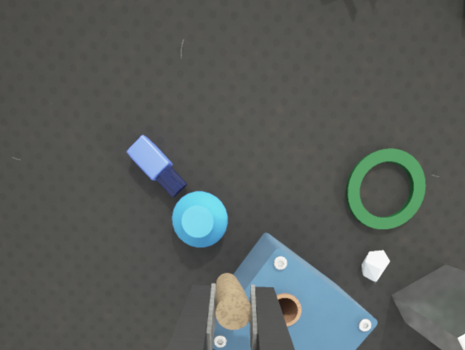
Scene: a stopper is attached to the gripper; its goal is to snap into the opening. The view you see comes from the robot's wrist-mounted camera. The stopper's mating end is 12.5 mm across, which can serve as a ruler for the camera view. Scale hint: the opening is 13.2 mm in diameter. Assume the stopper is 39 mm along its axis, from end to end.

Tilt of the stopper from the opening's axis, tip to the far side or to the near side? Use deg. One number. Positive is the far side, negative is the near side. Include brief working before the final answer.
Tip at (227, 283)
30 mm back along its center line: (232, 304)
If it were straight, that would be at (225, 303)
The difference has a component of 2.4 px to the far side
At about 2.49 px/mm, that's 2.4 / 2.49 = 1.0 mm
Its back end leans asin(1.0 / 30) = 2° that way, so its tip points to the near side
So: -2
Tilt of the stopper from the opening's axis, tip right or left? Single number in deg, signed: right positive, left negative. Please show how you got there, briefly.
Tip at (227, 283)
30 mm back along its center line: (232, 304)
If it were straight, that would be at (225, 303)
The difference has a component of 6.6 px right
At about 2.6 px/mm, that's 6.6 / 2.6 = 2.5 mm
Its back end leans asin(2.5 / 30) = 5° that way, so its tip points left
So: -5
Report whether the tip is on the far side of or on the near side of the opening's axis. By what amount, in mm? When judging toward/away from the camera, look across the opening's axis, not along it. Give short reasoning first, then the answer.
Tip at (227, 283), opening at (284, 310)
Gap along the axis ≈ 0.6 mm
Pushed straight in, it lands at (227, 283)
Its miss has a component of 38.2 px to the near side
Scale that way ≈ 2.01 px/mm
Offset = 38.2 / 2.01 = 19.0 mm
So: 19.0 mm to the near side
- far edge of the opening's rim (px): (286, 323)
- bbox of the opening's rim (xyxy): [270, 297, 298, 323]
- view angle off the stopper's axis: 16°
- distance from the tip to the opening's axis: 30.8 mm
